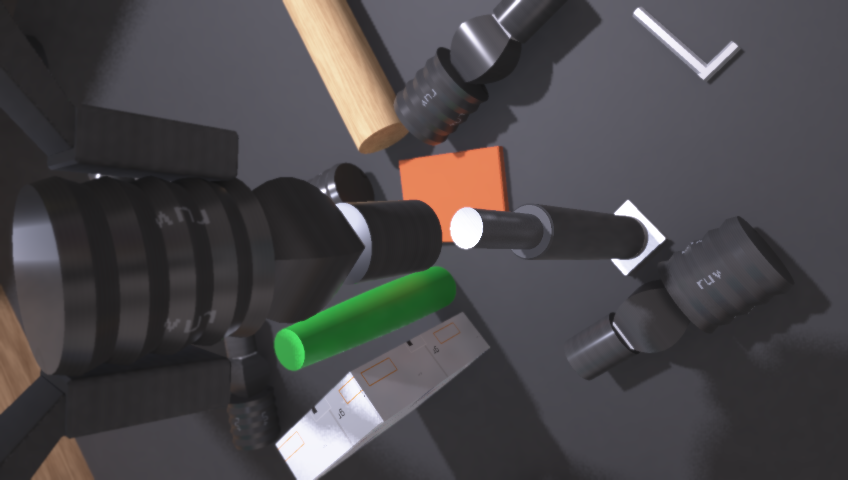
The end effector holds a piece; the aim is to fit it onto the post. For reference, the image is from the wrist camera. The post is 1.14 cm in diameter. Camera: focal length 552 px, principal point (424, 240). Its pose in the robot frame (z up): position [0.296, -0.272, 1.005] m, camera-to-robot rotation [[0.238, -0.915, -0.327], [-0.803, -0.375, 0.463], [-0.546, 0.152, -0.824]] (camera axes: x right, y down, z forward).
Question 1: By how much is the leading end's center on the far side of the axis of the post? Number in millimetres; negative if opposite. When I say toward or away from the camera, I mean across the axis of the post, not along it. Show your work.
Leading end at (416, 235), post at (466, 227)
Gap along the axis ≈ 15.1 mm
Pushed straight on, it lands at (453, 237)
Its miss has a component of 12.5 px away from the camera
Scale that way ≈ 2.76 px/mm
Offset = 12.5 / 2.76 = 4.5 mm
So: 4.5
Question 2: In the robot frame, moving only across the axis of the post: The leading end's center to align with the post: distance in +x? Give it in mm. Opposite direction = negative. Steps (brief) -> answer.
Move down in the image ≈ -2.8 mm, along [-0.93, -0.32, 0.17]
Move away from the camera ≈ -4.5 mm, along [-0.35, 0.92, -0.18]
x: -2.8 × -0.93 + -4.5 × -0.35 = 4.2 mm
So: 4.2
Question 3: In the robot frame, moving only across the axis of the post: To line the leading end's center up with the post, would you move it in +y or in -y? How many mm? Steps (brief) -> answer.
Move down in the image ≈ -2.8 mm, along [-0.93, -0.32, 0.17]
Move away from the camera ≈ -4.5 mm, along [-0.35, 0.92, -0.18]
y: -2.8 × -0.32 + -4.5 × 0.92 = -3.2 mm
So: -y, 3.2 mm
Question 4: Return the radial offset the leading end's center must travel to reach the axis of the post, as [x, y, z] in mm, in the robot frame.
[4.2, -3.3, 0.3]
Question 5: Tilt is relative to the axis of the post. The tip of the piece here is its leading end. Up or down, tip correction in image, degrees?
Down 6°
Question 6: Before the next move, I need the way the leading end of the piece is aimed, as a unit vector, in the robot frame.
[0.00, -0.18, -0.98]
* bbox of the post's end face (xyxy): [450, 207, 482, 248]
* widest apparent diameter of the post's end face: 41 px
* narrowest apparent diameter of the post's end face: 32 px
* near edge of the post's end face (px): (482, 228)
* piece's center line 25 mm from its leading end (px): (340, 244)
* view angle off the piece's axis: 44 degrees
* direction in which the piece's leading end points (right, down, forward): [0.68, -0.09, 0.73]
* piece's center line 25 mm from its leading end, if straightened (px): (340, 232)
